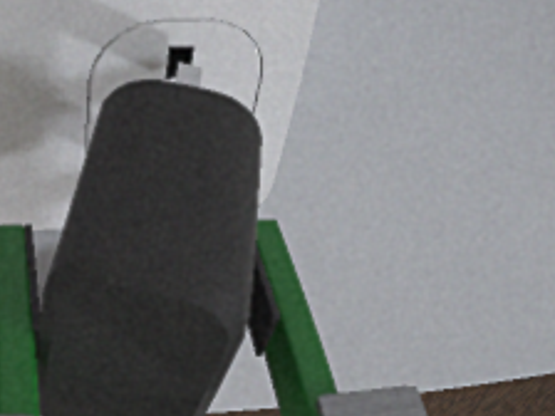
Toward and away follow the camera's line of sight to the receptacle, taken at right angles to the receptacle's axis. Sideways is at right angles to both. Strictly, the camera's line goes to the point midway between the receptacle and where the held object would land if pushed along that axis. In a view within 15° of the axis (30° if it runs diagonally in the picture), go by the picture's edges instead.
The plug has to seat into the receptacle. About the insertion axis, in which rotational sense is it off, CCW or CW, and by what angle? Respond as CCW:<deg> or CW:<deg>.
CW:3
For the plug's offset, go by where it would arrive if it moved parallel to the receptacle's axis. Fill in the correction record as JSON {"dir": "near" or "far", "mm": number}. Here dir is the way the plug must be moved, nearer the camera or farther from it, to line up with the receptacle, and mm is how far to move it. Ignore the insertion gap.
{"dir": "near", "mm": 1.2}
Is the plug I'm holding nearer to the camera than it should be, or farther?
It's farther than it should be.
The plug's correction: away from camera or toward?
Toward the camera.
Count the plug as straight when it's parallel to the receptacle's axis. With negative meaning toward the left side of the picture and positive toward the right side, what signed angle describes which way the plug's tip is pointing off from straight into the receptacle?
+18°
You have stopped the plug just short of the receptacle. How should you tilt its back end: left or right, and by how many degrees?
Right, 18°
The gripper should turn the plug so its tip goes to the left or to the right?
So the tip goes to the left.
